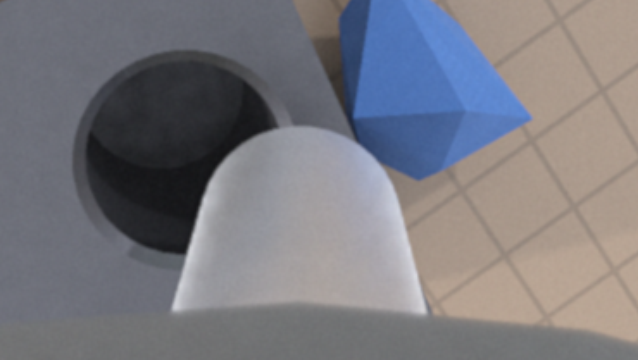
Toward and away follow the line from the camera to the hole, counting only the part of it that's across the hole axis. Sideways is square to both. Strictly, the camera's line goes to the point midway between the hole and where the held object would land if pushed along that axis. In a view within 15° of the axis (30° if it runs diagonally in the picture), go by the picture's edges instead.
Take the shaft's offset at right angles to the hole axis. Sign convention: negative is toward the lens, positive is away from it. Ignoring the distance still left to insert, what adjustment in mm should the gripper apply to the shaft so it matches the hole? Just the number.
-11.1
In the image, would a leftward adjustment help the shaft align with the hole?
Yes
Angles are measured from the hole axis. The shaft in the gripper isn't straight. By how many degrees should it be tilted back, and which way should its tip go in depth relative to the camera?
6.5°, tip toward the camera
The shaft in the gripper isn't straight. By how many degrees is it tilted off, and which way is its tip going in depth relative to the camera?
6.5°, tip away from the camera
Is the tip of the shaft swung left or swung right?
It's swung right.
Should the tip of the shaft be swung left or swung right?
It should be swung left.
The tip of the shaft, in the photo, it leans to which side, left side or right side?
right
